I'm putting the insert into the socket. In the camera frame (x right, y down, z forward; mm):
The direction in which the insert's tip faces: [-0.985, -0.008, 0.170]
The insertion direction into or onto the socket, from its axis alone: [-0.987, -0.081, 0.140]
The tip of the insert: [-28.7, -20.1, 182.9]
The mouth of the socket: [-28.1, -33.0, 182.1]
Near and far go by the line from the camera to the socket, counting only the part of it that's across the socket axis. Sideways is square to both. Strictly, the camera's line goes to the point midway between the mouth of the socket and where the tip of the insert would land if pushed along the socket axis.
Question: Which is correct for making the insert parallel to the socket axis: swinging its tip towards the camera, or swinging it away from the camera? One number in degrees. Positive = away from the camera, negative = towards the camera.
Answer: -1
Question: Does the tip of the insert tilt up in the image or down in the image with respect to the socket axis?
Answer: down
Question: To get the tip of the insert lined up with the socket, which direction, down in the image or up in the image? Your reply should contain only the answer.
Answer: up
